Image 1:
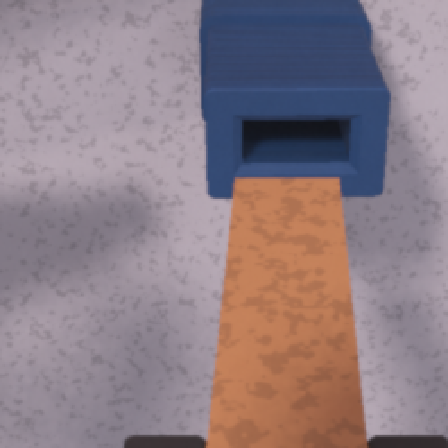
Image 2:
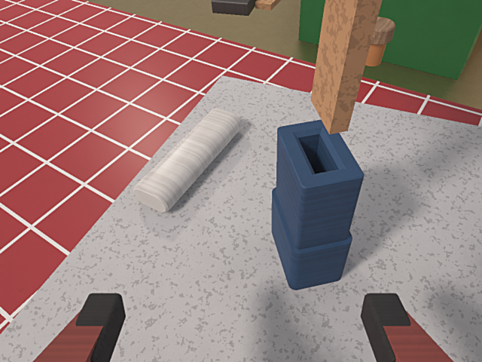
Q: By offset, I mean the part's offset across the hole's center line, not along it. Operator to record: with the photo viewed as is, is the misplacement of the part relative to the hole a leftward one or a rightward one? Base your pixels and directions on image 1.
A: Leftward
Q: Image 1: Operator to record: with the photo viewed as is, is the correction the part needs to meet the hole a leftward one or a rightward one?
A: Rightward
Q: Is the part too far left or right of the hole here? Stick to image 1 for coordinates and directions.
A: left
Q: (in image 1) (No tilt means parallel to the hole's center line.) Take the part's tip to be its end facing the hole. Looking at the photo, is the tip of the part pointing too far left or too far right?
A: It's pointing too far right.
